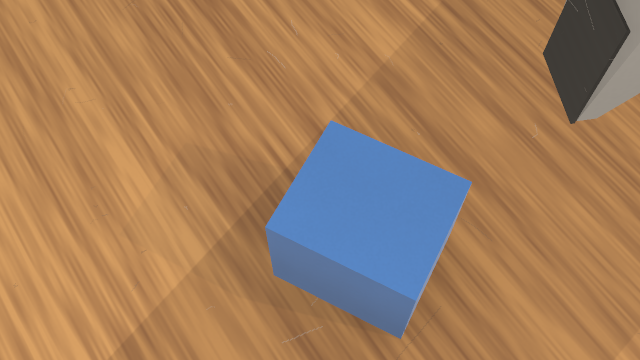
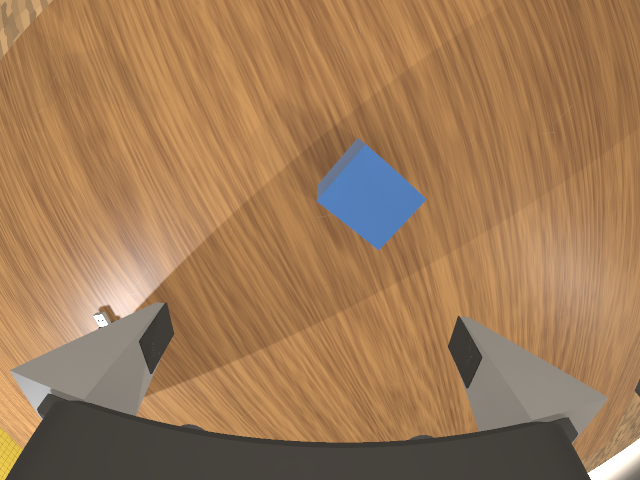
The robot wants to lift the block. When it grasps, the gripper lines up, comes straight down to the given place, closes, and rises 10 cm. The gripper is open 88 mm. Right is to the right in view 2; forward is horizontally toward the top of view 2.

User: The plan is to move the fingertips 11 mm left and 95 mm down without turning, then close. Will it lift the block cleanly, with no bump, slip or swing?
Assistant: No

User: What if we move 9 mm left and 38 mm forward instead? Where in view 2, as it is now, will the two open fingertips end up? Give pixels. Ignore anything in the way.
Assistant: (117, 200) and (446, 213)

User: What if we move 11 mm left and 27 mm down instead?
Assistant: (172, 276) and (402, 289)
